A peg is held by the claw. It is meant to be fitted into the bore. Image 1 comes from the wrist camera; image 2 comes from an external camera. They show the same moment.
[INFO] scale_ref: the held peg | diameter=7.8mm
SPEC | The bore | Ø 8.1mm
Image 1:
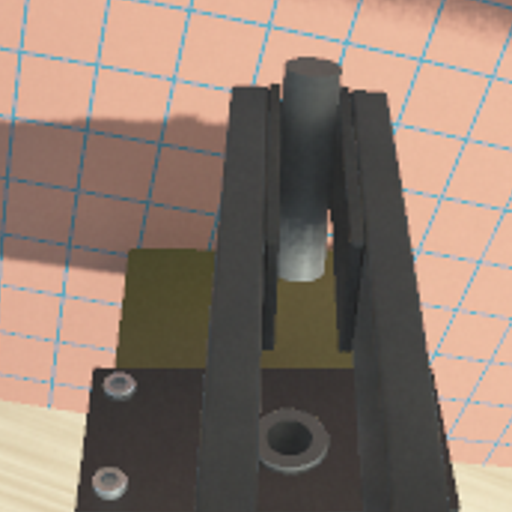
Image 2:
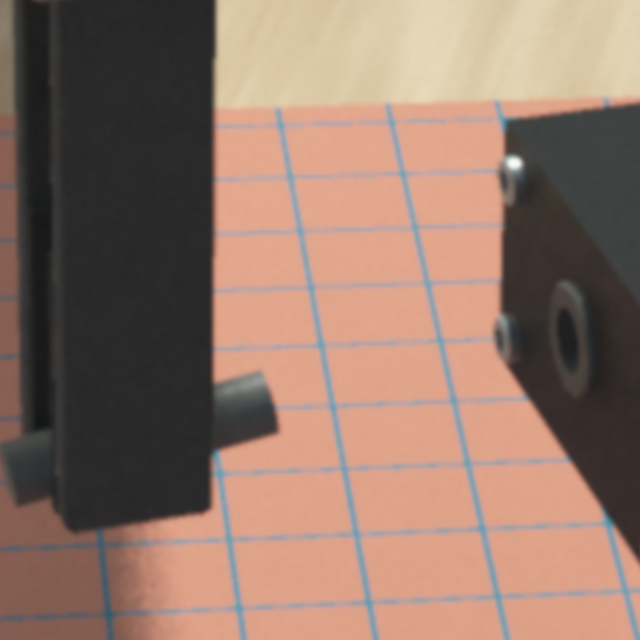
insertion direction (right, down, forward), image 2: [0.93, -0.16, 0.32]
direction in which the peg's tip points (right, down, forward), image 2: [0.94, -0.28, 0.22]
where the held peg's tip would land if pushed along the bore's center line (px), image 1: (287, 427)
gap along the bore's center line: 37 mm
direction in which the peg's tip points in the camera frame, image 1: [-0.06, 0.87, 0.50]
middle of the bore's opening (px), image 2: (568, 340)
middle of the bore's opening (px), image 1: (289, 437)
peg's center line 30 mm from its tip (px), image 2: (20, 472)
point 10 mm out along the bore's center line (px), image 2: (488, 352)
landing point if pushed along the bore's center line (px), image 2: (568, 357)
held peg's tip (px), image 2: (269, 402)
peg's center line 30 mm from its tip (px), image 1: (312, 77)
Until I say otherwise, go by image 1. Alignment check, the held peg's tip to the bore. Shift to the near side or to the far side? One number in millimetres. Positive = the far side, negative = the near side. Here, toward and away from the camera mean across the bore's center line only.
-2
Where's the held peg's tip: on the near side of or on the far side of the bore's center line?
far side
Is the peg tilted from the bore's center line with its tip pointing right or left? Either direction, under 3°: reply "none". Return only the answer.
none
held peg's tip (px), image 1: (298, 268)
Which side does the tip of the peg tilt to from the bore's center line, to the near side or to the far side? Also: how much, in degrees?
near side, 9°
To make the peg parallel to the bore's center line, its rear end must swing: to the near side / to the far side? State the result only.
near side
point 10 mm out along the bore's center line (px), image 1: (292, 399)
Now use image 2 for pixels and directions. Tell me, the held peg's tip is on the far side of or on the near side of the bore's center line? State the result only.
far side
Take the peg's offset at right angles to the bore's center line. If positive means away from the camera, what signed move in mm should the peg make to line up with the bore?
-1 mm
